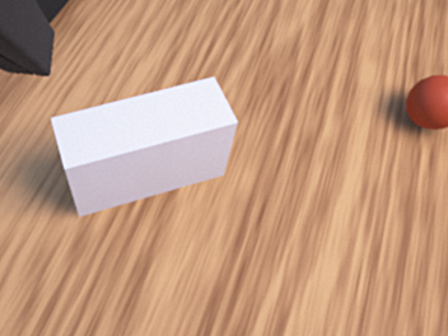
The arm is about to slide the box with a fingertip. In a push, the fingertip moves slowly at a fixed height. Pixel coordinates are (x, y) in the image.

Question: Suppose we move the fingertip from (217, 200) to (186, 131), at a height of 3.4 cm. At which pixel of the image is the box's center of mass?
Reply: (144, 149)

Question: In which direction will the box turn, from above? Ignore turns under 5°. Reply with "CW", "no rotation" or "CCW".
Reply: CCW
